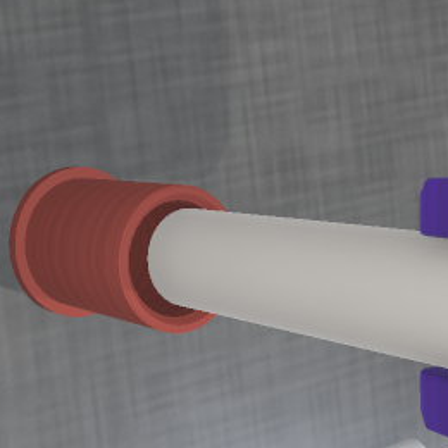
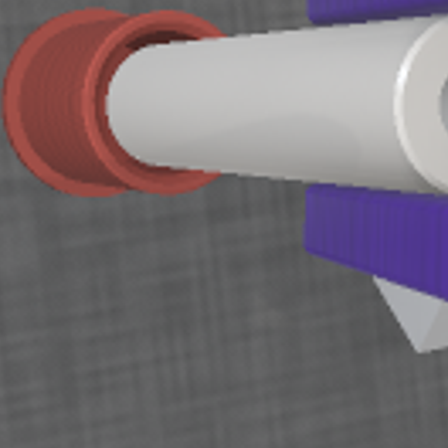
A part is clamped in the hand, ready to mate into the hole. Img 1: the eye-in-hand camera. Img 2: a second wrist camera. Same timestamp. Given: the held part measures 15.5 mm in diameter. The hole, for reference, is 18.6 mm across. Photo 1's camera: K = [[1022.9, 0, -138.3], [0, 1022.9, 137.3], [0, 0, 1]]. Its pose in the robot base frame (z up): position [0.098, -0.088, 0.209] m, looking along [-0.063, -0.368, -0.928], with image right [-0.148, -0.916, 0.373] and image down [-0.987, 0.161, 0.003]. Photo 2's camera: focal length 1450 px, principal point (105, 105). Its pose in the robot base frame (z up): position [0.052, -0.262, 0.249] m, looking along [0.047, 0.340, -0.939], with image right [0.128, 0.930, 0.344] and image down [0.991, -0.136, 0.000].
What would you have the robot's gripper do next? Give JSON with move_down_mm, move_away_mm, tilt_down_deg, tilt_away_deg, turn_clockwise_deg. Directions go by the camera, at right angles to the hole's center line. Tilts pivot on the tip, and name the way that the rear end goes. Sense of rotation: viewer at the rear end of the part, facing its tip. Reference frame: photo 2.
{"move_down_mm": -0.3, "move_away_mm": 1.0, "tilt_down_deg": 0, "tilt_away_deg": 0, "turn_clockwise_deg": 0}
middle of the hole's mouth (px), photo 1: (182, 259)
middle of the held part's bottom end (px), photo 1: (187, 257)
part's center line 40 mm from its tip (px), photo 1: (407, 293)
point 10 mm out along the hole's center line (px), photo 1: (226, 266)
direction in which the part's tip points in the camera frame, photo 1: [-0.37, 0.00, 0.93]
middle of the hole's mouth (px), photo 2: (170, 102)
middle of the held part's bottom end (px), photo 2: (163, 105)
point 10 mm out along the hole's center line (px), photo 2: (202, 102)
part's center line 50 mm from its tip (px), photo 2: (365, 105)
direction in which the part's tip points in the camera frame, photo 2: [-0.34, 0.00, 0.94]
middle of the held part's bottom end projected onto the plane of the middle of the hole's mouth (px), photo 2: (163, 105)
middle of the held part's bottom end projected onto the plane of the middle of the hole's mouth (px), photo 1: (187, 256)
